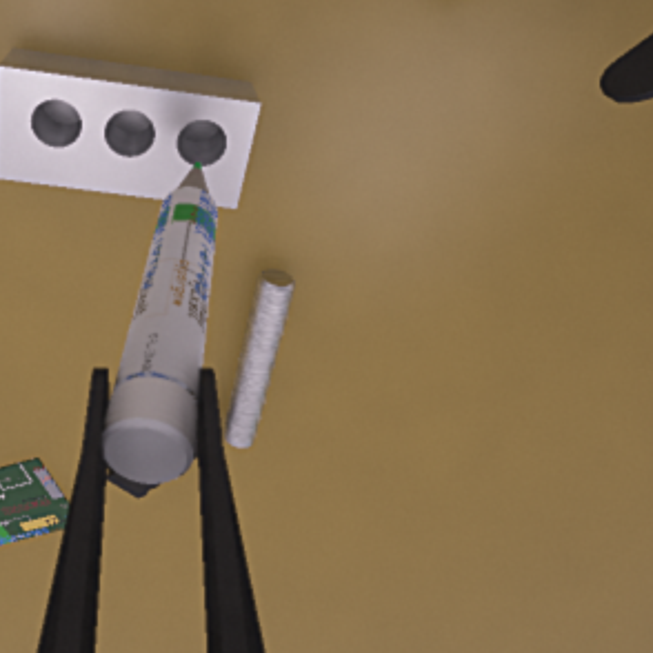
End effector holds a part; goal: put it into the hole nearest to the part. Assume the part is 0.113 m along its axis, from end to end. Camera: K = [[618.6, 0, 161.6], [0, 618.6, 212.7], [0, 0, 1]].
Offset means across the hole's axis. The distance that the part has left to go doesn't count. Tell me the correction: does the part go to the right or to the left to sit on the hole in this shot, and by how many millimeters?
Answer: To the right, 2.2 millimeters
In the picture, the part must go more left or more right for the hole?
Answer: More right
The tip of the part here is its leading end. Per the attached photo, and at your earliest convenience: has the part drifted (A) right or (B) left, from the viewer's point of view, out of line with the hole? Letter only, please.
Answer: B
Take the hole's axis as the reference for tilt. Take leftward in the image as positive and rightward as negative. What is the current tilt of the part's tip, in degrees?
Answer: -7.8°
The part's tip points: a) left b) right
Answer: b
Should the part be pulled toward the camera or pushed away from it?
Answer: pulled
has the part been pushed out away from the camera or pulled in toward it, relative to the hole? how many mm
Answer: pushed out away from the camera, 2.8 mm
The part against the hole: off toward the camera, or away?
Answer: away
